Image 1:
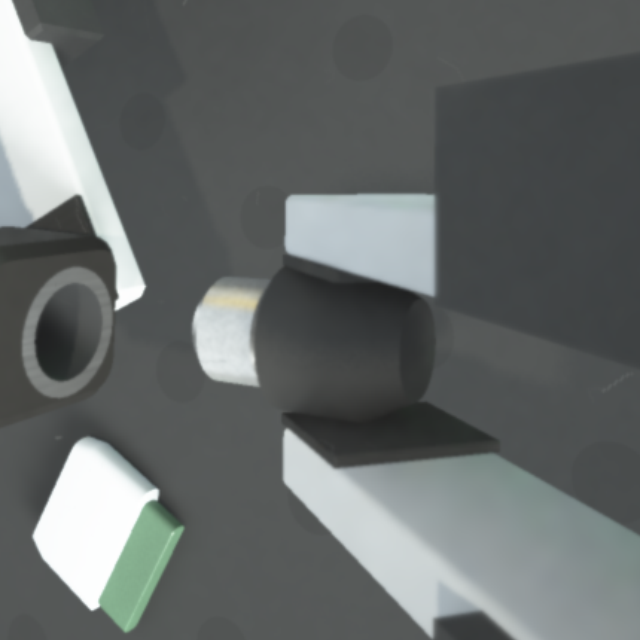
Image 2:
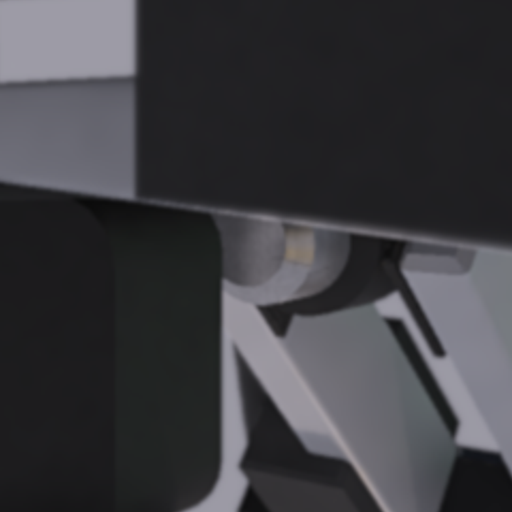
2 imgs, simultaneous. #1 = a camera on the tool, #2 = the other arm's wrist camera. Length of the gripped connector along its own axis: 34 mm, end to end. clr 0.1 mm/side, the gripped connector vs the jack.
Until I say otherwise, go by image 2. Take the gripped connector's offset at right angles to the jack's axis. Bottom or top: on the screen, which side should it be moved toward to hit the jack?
bottom
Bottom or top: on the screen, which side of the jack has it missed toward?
top
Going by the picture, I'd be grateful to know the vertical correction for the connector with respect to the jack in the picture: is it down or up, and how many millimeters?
Down, 4.3 mm
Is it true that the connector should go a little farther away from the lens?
Yes
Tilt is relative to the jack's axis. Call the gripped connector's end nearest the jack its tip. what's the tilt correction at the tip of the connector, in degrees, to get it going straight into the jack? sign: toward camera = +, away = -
+3°
